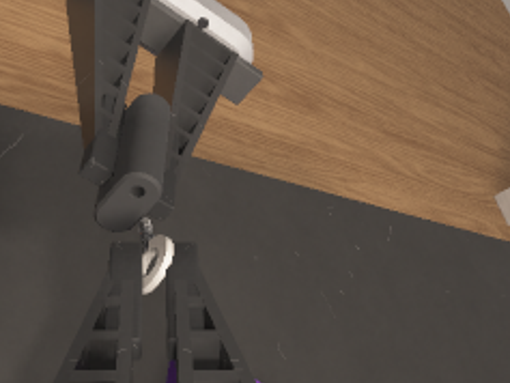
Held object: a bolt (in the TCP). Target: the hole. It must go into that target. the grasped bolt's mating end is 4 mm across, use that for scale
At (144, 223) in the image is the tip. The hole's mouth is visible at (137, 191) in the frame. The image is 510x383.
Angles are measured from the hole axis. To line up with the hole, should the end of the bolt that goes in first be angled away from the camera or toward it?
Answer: toward
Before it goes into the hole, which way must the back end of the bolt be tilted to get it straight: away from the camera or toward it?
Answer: The back end must be tilted 10° away from the camera.
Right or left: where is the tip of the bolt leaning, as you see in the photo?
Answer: left
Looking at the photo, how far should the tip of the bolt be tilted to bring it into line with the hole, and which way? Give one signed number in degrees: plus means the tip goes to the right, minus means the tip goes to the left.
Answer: 9°
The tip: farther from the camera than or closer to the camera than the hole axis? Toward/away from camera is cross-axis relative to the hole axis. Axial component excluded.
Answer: farther
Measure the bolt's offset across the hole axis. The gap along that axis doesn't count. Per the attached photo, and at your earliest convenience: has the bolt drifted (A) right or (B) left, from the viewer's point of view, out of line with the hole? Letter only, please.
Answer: A
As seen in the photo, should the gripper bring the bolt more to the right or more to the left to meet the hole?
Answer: It should bring it more to the left.
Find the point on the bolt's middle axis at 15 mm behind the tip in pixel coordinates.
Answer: (149, 252)
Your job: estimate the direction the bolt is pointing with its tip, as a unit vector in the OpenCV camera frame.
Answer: [-0.11, -0.51, 0.86]
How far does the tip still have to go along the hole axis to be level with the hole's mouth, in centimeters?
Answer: 0.37 cm
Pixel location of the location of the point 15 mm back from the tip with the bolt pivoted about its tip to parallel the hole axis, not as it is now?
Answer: (140, 258)
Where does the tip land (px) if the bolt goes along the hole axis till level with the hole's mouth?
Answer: (145, 215)
